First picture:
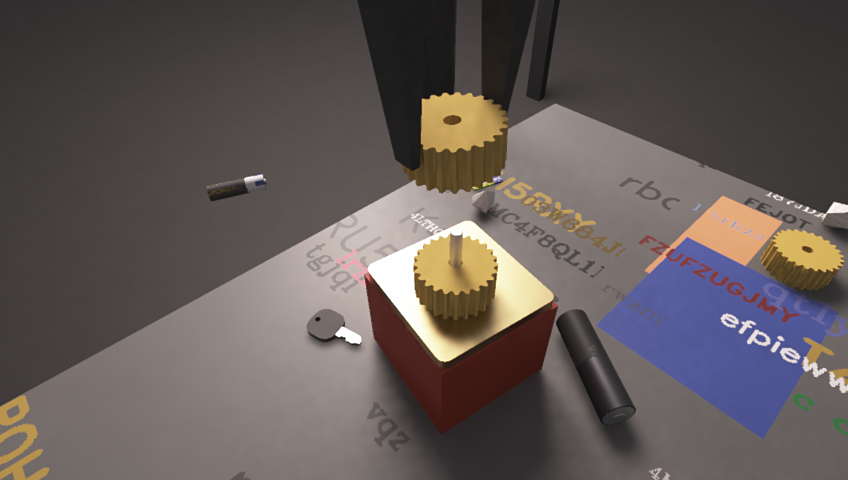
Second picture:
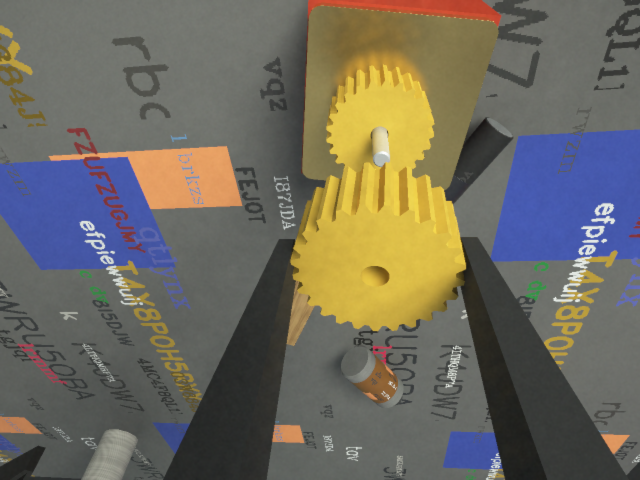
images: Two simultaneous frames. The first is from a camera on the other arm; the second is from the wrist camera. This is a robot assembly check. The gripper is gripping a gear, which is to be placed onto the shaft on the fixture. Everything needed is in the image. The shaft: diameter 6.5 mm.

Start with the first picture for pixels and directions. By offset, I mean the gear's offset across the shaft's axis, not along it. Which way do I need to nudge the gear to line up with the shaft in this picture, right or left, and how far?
Right, 2.3 mm
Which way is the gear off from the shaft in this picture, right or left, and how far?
Left, 2.3 mm
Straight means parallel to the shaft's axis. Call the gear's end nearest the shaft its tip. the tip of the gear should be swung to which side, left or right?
left
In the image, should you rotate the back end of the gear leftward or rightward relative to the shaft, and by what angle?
Rightward, 3°
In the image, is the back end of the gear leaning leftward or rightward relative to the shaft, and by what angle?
Leftward, 3°
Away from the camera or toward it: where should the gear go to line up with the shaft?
Away from it
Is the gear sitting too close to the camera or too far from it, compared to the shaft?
Too close
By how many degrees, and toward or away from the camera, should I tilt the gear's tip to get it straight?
2 degrees, toward the camera.
